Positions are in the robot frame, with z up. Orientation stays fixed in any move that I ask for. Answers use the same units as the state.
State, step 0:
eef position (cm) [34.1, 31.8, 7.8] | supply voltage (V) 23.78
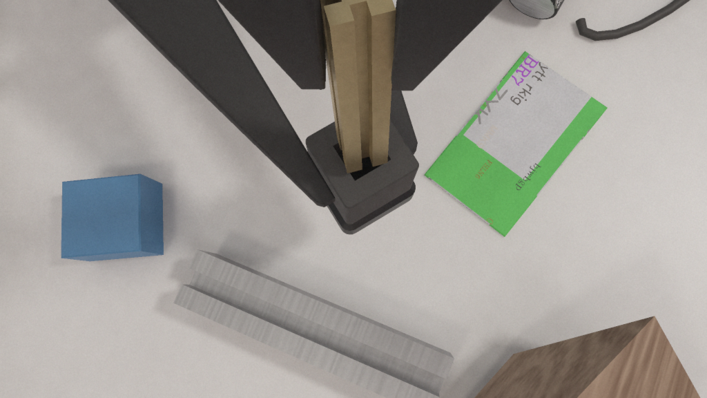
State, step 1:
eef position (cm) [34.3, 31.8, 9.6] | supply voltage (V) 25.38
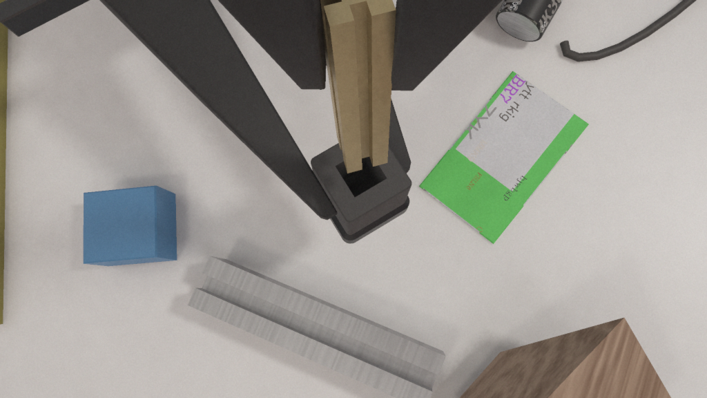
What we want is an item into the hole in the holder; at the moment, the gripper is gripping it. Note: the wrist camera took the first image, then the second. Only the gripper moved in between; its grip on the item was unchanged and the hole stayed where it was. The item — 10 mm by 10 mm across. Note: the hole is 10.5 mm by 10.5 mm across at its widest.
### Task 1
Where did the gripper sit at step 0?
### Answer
[34.1, 31.8, 7.8]
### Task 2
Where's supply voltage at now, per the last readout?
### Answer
25.38 V
